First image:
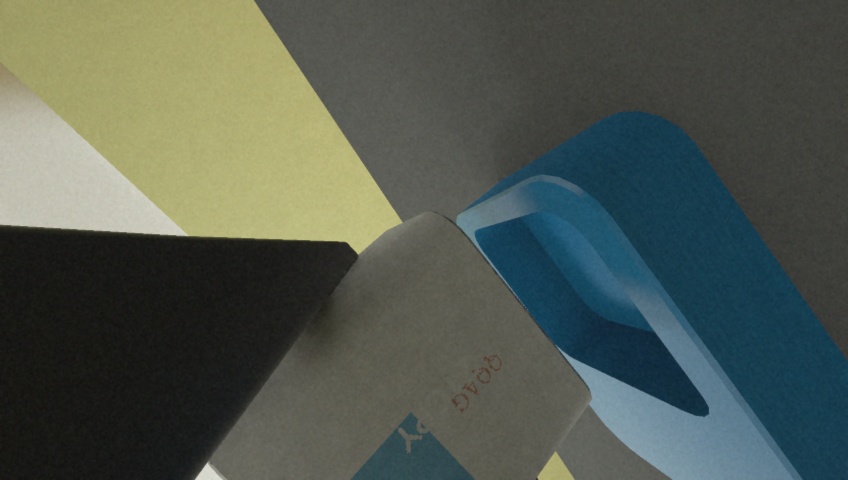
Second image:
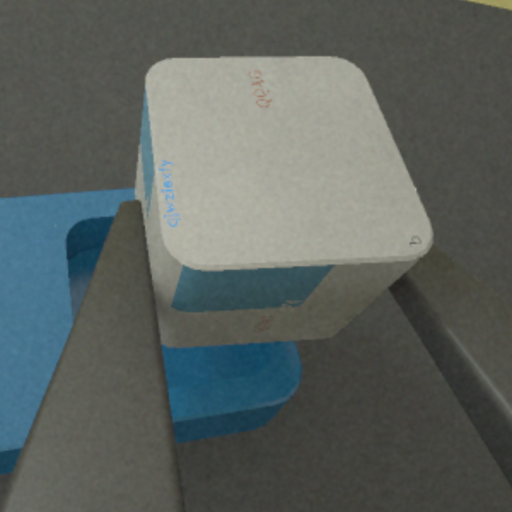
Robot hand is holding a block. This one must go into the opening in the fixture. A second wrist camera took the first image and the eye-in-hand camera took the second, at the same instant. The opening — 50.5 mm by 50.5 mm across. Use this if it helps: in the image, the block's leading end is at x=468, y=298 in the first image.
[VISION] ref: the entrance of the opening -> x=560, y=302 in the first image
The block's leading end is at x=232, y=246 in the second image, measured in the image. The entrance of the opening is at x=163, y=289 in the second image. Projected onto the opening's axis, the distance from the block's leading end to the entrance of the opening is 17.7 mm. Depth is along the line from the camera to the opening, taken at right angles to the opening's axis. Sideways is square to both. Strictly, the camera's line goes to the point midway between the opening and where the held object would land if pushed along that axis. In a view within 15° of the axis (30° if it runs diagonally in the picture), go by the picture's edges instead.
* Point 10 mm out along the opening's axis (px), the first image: x=531, y=329
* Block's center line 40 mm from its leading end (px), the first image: x=337, y=435
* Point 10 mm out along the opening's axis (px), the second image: x=168, y=270
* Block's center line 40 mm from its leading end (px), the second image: x=270, y=160
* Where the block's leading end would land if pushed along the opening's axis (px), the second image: x=218, y=280
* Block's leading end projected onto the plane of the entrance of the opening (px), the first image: x=521, y=252
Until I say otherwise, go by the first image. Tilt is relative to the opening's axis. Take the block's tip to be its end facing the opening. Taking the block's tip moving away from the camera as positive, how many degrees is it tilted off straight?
5°
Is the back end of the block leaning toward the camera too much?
Yes
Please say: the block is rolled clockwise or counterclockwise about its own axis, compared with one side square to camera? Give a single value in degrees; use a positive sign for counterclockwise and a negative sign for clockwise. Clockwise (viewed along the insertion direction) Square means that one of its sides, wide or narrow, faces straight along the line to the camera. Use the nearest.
-23
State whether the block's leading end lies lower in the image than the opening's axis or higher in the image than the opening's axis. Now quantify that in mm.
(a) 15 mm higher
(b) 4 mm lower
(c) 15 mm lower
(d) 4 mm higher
a
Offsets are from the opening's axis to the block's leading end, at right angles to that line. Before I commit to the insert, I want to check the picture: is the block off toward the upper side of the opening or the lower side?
It's off toward the upper side in the picture.
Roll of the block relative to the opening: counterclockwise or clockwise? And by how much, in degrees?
Clockwise, 5 deg
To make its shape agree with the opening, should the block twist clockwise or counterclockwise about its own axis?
Counterclockwise
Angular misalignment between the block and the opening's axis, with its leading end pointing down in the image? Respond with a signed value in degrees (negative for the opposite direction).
-6
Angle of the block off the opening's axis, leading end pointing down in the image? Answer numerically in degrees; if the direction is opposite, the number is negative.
-6
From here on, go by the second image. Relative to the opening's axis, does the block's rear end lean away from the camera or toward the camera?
Toward
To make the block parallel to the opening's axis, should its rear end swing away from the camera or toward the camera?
Away
